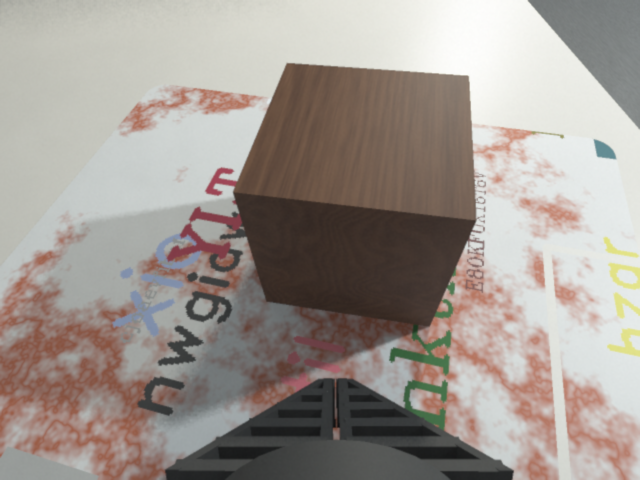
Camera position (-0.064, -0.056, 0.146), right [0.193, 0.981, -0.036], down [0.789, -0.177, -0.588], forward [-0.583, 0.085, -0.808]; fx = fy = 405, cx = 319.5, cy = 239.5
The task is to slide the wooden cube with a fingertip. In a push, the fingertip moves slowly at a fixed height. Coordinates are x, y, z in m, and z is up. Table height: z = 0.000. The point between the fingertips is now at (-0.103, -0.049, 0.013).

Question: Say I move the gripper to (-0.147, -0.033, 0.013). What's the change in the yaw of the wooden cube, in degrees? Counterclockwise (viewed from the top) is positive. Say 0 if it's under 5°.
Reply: 0
